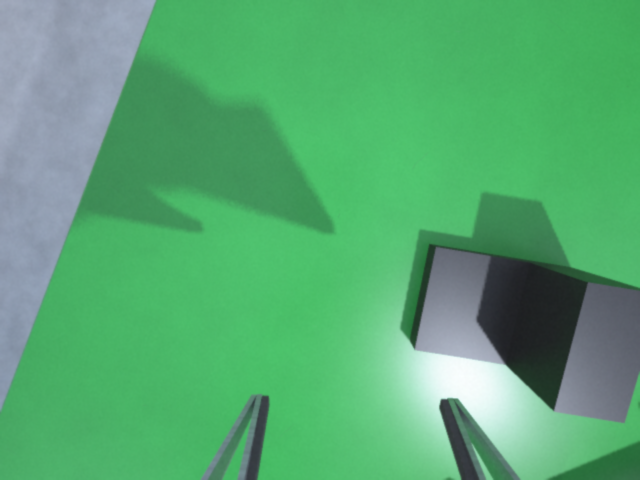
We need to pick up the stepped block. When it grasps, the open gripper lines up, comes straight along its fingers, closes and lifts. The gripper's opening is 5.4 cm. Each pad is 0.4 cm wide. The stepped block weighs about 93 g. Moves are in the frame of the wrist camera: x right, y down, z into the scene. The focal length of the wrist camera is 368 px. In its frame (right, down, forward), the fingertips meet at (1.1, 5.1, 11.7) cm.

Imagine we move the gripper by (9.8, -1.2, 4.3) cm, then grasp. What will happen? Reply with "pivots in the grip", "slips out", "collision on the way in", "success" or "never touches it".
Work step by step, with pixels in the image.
Open fingertips: (508, 328) and (633, 330)
Their height above the table: 3.1 cm
Way in: clear.
The fingers overlap it by 2.2 cm from their tips.
Width at the pads: 2.9 cm
Once gripped, the pads press on it about 10° from head-on.
Weight: about 93 g
Center of mass: (534, 322)
The pads can hold that.
Answer: success
